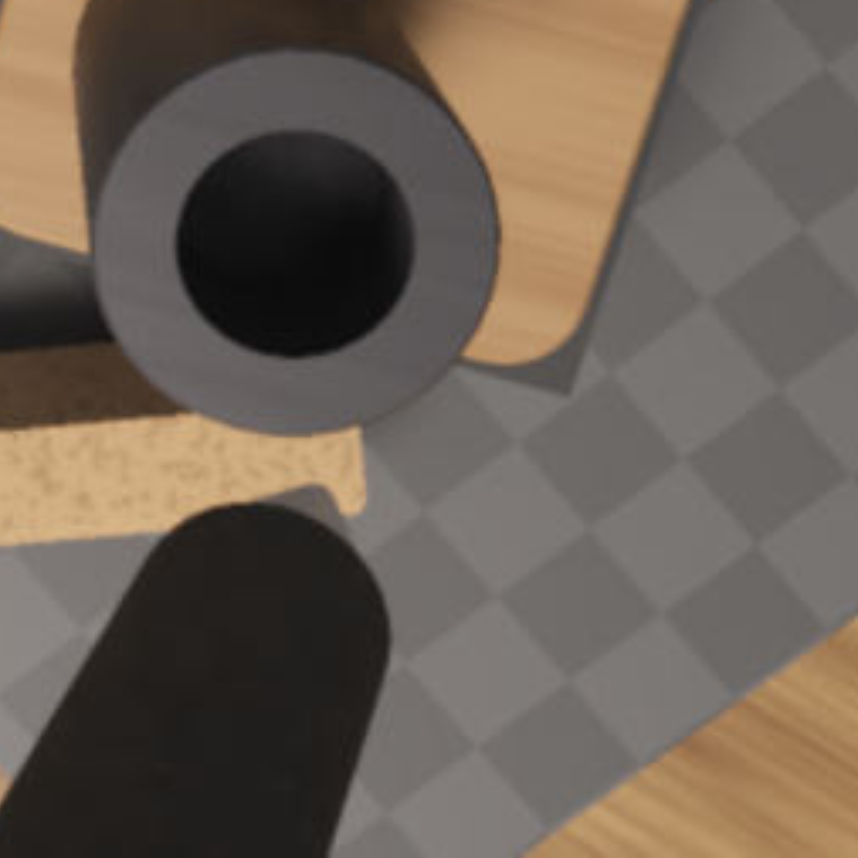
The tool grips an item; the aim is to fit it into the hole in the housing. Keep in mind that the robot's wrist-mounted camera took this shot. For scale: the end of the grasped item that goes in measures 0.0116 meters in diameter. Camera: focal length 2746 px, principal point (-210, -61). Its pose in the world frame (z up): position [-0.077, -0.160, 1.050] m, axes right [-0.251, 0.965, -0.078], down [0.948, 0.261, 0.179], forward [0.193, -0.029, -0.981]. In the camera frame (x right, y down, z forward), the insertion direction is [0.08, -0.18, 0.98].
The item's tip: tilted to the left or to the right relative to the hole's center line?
Right
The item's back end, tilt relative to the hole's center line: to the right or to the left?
Left
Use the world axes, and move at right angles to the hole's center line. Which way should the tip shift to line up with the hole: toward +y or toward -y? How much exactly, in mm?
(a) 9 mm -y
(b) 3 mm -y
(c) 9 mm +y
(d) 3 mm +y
d
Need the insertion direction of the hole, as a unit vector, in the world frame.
[0.00, 0.00, -1.00]
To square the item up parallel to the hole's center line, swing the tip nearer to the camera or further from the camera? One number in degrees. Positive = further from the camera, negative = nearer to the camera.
-7
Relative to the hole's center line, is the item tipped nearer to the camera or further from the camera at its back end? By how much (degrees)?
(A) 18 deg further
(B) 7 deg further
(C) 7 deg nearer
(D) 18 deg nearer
C
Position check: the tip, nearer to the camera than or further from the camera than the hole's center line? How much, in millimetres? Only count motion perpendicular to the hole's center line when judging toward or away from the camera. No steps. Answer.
0 mm
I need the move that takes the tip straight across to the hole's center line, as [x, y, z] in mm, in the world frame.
[-2.2, 2.9, 0.0]
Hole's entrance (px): (294, 245)
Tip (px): (315, 503)
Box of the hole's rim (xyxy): [175, 130, 414, 358]
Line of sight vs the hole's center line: 18 deg
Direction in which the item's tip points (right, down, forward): [0.32, -0.12, 0.94]
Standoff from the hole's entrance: 45 mm
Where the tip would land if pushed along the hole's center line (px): (246, 262)
